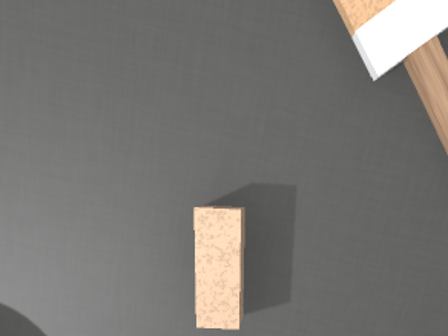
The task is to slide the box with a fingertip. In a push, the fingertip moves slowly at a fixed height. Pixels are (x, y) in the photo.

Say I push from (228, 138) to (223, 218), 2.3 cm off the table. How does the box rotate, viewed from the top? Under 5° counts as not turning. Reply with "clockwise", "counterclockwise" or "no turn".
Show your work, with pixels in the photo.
In the photo, it goes mostly down.
The center of mass is at (221, 266).
The push's line passes through the center of mass.
Pushing down, through the center of mass, slides it with almost no turn.
Answer: no turn
